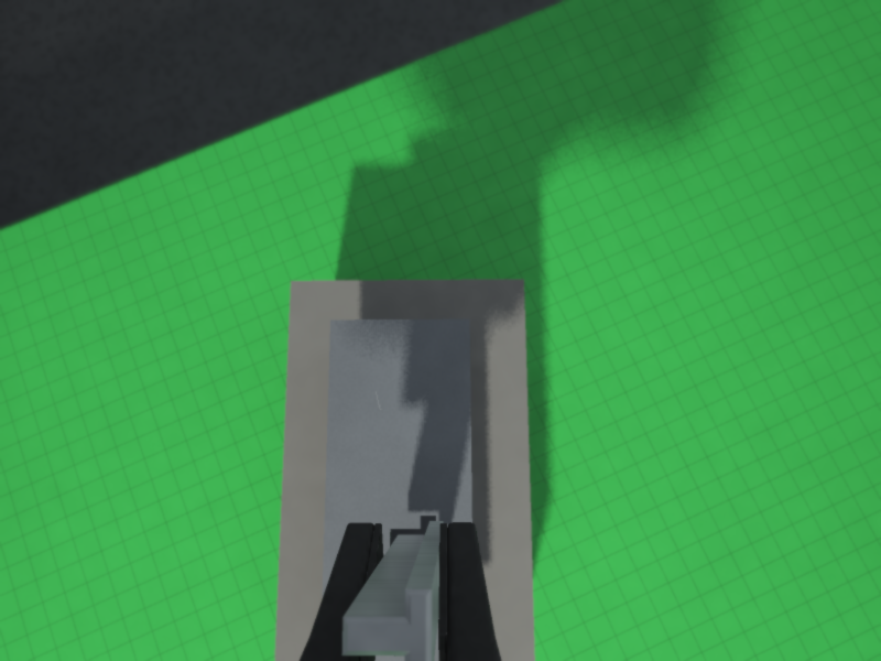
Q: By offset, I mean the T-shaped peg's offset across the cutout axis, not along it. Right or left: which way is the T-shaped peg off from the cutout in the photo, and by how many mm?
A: Right, 2.3 mm
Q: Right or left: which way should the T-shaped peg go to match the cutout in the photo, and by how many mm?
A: Left, 2.3 mm
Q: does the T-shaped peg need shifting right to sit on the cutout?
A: no
